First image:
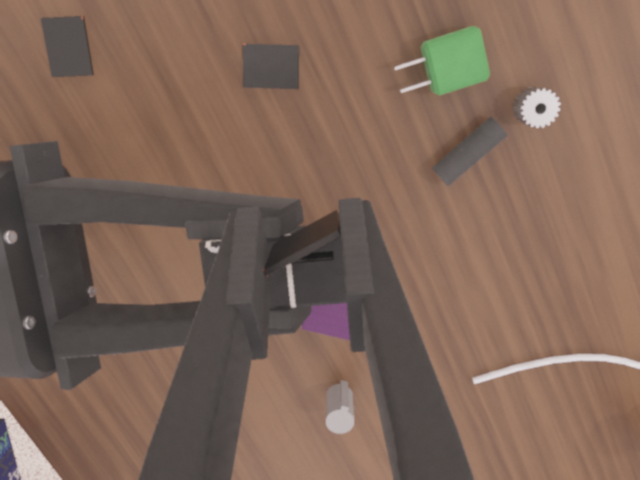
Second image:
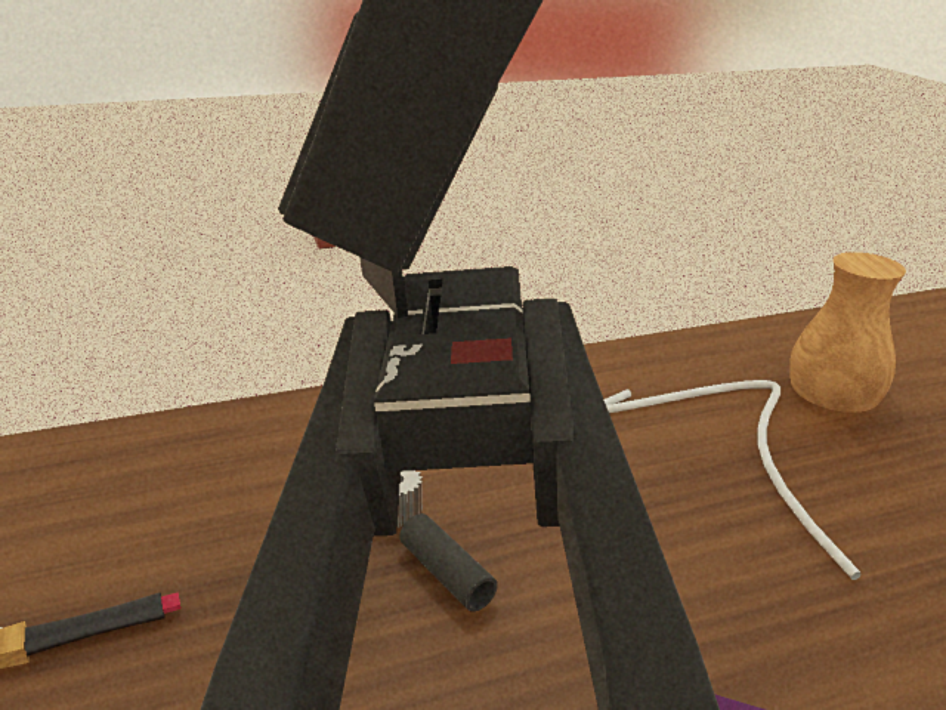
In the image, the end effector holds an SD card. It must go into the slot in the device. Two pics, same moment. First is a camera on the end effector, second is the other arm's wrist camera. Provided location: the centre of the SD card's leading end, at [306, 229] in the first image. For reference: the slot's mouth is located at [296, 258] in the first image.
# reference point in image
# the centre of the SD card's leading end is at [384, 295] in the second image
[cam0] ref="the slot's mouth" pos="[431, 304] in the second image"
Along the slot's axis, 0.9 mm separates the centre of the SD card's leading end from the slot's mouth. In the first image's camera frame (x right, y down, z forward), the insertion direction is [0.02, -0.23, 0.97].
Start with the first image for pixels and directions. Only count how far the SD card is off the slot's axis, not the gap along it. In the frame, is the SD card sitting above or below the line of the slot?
Above
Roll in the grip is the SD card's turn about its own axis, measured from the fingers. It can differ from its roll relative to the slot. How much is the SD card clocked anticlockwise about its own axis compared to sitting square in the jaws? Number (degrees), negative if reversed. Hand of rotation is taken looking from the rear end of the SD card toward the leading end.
24
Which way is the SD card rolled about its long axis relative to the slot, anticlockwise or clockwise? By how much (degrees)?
Anticlockwise, 24 degrees
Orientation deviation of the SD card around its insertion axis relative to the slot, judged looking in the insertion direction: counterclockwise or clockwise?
counterclockwise
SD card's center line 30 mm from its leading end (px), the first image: [301, 252]
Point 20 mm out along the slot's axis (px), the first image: [292, 275]
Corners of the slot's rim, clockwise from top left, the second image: [427, 280], [442, 279], [436, 333], [419, 334]
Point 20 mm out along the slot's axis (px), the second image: [420, 207]
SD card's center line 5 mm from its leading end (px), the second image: [380, 272]
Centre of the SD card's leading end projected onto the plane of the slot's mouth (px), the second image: [384, 299]
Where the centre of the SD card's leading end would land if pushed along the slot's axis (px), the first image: [306, 228]
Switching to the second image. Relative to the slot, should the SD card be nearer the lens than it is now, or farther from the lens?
Nearer
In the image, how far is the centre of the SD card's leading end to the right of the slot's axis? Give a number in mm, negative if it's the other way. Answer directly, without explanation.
-9.1
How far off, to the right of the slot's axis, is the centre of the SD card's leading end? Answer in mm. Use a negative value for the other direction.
-9.1
